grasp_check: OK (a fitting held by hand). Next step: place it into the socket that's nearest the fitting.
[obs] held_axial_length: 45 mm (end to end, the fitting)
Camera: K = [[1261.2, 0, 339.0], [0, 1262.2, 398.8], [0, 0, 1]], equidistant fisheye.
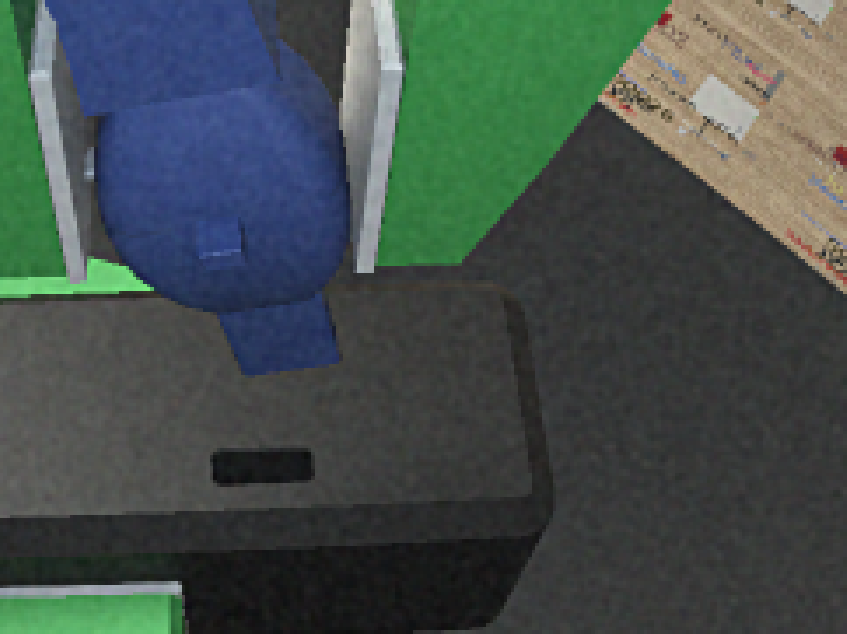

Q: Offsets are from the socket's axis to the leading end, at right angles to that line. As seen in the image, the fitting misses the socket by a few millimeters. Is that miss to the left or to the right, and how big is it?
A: To the right, 2 mm
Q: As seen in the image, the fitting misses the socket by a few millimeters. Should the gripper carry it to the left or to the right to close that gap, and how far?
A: To the left, 2 mm
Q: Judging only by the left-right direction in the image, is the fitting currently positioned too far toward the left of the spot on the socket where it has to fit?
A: No
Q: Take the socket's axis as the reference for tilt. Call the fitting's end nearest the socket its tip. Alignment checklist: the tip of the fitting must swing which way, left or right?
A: left
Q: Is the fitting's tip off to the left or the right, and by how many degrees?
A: The right, 12°
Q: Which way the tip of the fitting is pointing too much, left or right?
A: It points too much to the right.
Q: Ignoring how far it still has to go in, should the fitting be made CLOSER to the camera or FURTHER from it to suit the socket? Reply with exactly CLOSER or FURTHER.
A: CLOSER
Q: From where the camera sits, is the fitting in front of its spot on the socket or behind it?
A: behind
